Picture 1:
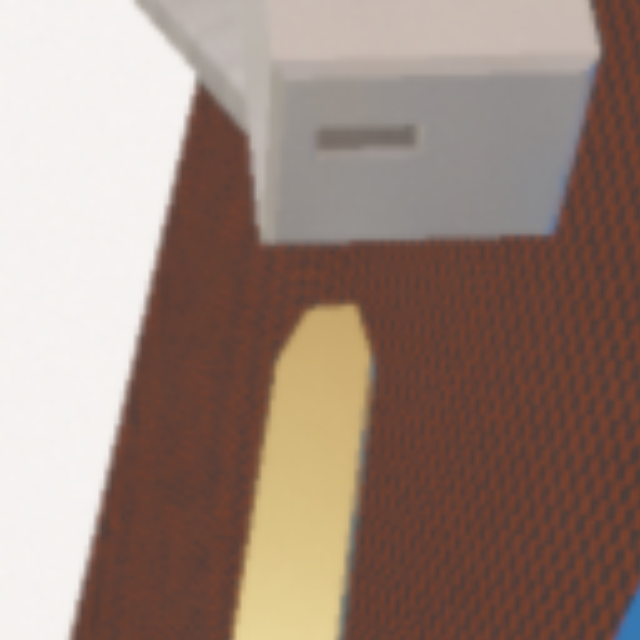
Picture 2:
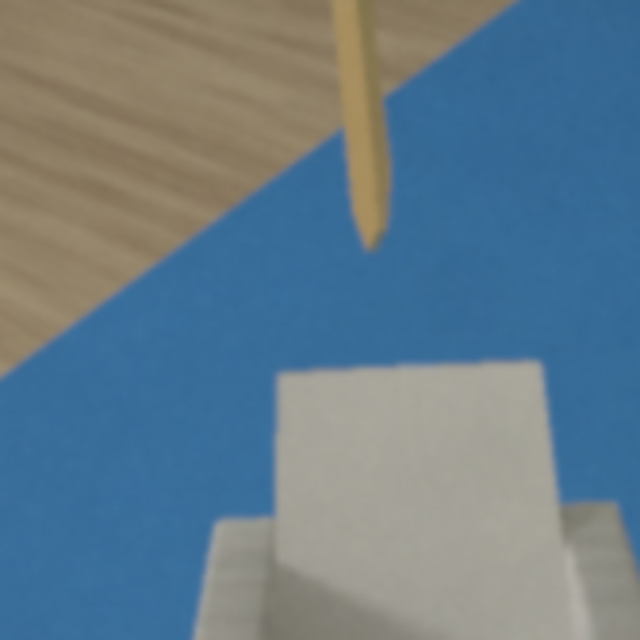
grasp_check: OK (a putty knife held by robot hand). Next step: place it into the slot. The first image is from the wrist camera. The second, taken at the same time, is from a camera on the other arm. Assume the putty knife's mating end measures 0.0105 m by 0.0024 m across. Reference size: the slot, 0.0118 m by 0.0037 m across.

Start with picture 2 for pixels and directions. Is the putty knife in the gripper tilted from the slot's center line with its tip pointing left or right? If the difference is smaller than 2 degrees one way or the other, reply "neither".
Right
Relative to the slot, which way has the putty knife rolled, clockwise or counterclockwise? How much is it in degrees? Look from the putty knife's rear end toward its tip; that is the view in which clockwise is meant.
17.7 degrees counterclockwise
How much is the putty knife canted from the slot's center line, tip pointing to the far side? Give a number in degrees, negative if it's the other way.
11.6
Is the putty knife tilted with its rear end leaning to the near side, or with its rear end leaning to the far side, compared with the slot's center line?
Near side
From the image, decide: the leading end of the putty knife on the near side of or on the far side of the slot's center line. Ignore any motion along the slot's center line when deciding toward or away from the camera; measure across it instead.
Near side
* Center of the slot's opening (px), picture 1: x=368, y=142
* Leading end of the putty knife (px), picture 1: x=333, y=310
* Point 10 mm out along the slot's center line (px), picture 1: x=377, y=206
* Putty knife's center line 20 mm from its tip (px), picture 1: x=314, y=451
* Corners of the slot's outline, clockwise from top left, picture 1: x=319, y=133, x=419, y=130, x=415, y=151, x=317, y=154
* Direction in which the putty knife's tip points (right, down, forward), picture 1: [0.13, -0.81, 0.57]
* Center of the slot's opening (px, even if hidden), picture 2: x=382, y=418
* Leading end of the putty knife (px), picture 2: x=377, y=241
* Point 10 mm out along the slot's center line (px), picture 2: x=379, y=357
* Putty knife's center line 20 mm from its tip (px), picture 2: x=364, y=119
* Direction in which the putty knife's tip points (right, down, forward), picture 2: [0.11, 0.89, -0.45]
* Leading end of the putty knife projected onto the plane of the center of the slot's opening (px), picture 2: x=383, y=387
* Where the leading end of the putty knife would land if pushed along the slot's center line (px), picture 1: x=313, y=145
